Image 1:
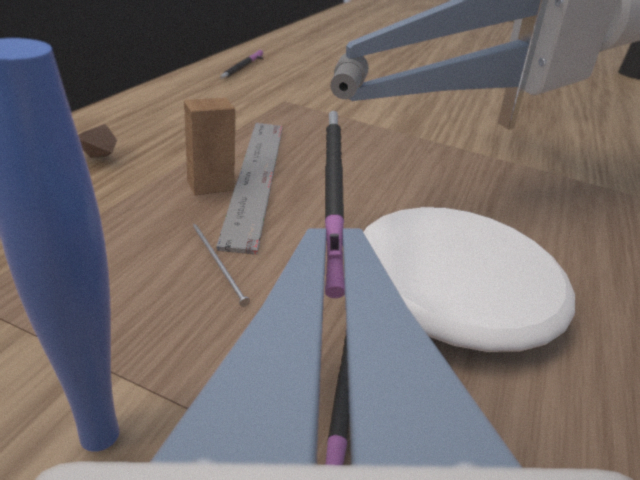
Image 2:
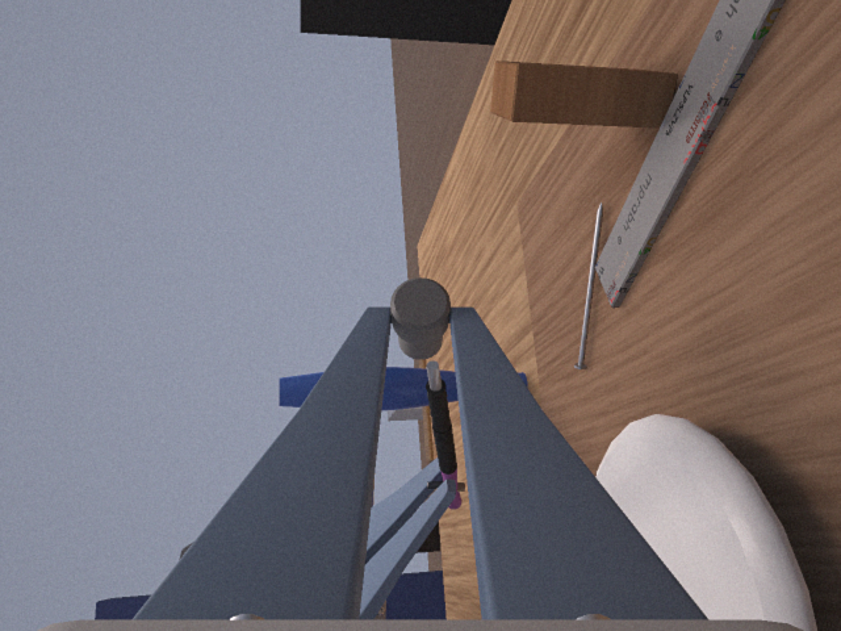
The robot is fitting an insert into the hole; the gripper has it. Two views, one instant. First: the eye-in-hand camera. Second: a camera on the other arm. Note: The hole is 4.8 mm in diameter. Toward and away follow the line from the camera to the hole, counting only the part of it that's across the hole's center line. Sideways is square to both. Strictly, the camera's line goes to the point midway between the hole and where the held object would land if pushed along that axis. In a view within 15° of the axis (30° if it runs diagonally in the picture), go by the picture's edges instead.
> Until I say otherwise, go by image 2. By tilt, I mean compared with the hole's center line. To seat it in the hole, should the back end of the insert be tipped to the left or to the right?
left
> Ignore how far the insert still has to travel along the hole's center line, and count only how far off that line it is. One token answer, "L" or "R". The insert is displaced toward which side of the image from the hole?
R
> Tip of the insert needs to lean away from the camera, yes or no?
No
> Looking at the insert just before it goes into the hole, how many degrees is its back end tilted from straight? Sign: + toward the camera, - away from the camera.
+14°
